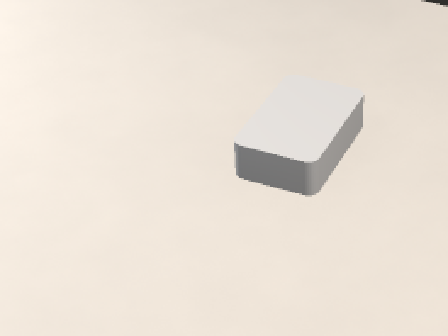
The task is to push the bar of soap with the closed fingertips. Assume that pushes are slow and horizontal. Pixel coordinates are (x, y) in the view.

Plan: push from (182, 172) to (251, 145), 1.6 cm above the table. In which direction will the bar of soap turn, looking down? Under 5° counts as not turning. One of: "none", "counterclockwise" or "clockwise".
none
